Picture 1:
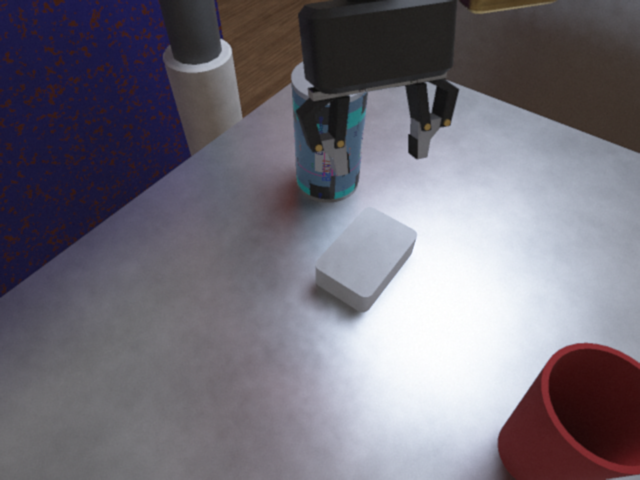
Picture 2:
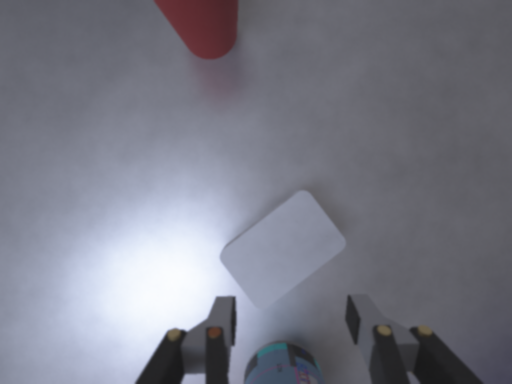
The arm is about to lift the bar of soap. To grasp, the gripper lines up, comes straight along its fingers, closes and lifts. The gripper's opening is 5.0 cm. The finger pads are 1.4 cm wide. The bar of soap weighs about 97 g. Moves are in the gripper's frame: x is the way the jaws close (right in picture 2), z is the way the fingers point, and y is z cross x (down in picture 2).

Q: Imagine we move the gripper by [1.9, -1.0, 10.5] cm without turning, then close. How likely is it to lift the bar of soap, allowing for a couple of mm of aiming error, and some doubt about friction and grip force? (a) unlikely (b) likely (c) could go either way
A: a
